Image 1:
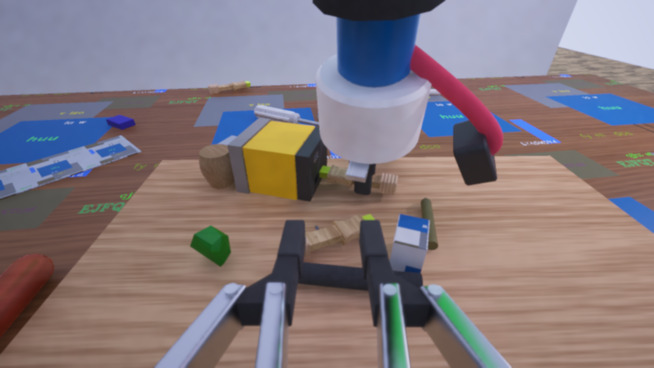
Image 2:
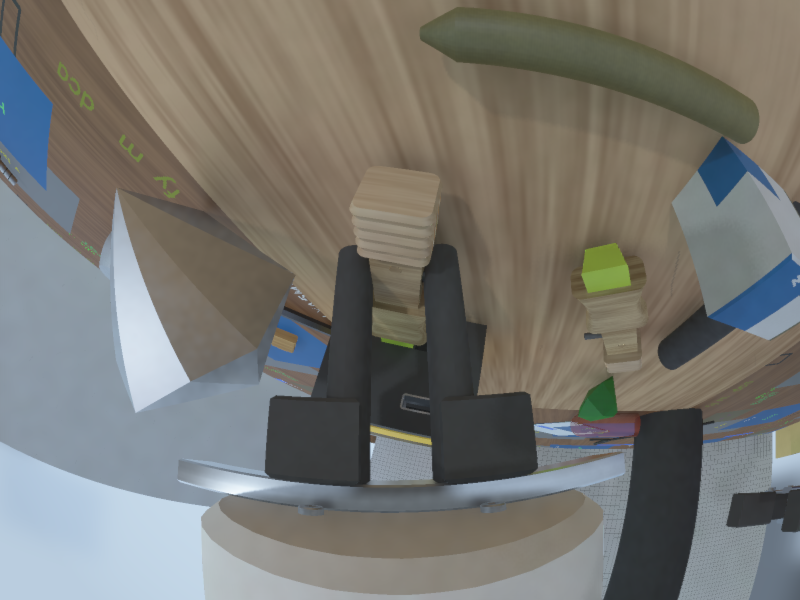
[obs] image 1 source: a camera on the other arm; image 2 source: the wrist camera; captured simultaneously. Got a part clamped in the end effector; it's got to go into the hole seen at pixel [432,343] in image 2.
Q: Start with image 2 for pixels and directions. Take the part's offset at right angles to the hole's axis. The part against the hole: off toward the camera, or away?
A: away

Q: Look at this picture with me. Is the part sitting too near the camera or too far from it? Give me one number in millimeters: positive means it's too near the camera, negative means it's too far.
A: -1.8 mm

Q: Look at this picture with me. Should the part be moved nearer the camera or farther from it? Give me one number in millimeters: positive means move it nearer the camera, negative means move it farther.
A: +1.8 mm

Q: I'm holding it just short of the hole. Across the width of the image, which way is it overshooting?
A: To the left.
